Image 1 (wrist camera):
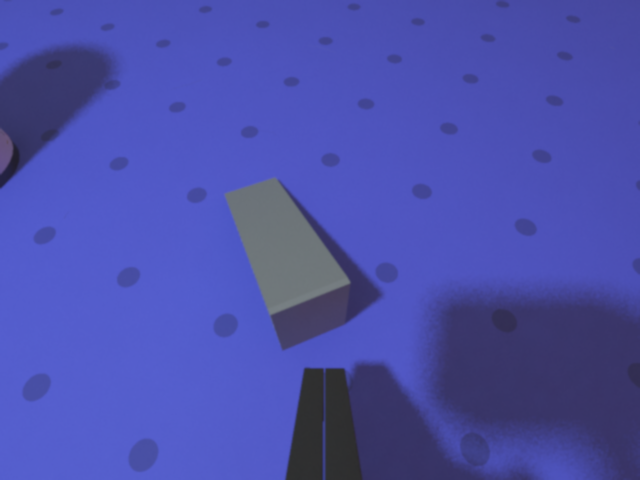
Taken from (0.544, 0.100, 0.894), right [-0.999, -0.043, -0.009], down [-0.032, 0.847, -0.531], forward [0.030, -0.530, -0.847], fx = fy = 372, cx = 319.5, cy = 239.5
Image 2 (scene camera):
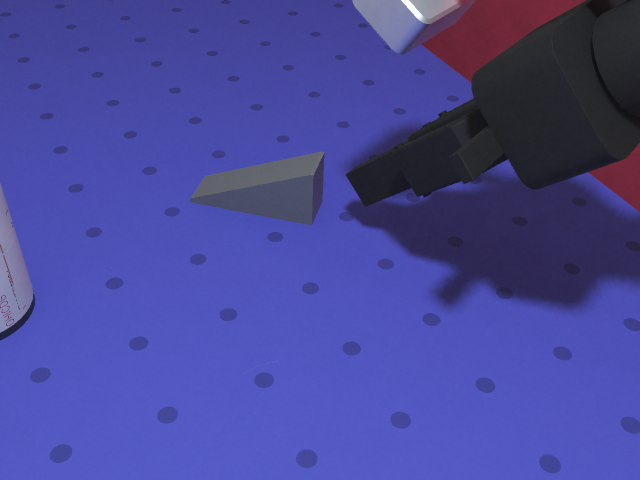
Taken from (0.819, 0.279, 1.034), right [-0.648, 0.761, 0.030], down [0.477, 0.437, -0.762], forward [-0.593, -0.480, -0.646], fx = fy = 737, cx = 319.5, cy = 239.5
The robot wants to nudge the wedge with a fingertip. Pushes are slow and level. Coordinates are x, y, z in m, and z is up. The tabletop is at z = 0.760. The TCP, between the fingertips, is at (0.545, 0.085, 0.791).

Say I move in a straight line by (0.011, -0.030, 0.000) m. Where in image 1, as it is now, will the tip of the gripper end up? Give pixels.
(292, 294)

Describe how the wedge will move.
It slides along with almost no turn.
